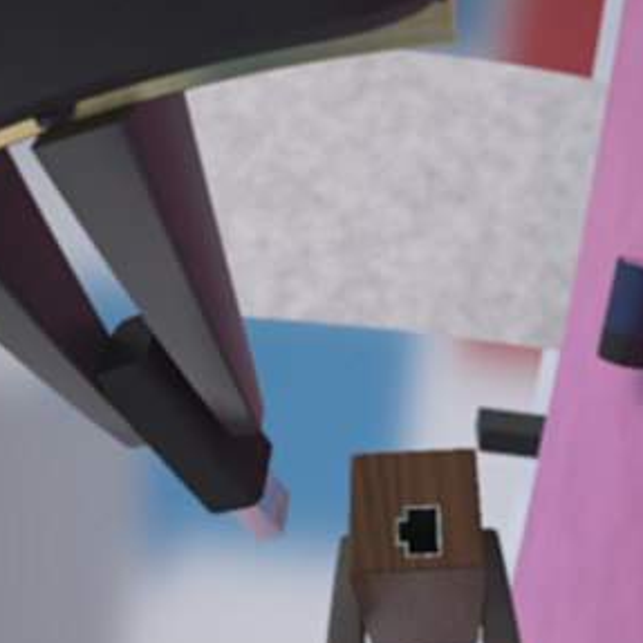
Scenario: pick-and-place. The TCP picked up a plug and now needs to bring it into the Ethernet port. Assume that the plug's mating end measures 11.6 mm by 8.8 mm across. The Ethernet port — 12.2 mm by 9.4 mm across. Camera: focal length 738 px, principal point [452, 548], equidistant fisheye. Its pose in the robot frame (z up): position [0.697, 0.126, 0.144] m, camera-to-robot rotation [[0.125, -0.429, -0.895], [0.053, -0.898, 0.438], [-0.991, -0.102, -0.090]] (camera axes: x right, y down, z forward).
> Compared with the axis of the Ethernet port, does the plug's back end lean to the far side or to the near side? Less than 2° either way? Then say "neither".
far side
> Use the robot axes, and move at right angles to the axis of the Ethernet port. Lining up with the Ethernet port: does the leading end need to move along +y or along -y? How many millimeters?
+y, 4.9 mm
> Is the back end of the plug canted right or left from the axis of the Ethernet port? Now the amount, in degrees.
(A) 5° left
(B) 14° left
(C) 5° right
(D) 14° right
B
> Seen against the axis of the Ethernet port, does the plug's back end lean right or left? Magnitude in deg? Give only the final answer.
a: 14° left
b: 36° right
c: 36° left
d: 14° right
a
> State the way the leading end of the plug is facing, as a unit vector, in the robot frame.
[-0.91, -0.10, -0.41]
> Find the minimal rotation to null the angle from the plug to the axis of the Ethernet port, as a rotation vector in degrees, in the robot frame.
[1, 17, -6]
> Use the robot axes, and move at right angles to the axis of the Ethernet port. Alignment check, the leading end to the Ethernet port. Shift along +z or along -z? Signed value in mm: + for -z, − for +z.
32.5
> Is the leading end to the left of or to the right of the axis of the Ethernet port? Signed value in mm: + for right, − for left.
-32.4
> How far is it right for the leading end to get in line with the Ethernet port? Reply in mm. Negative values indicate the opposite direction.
32.4
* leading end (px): [274, 517]
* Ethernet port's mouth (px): [422, 530]
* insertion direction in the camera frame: [0.00, 0.44, 0.90]
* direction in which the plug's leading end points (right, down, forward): [0.29, 0.52, 0.81]
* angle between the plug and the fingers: 12°
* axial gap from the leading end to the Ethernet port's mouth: 12.8 mm
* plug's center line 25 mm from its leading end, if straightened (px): [247, 457]
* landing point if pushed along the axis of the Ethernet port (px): [285, 543]
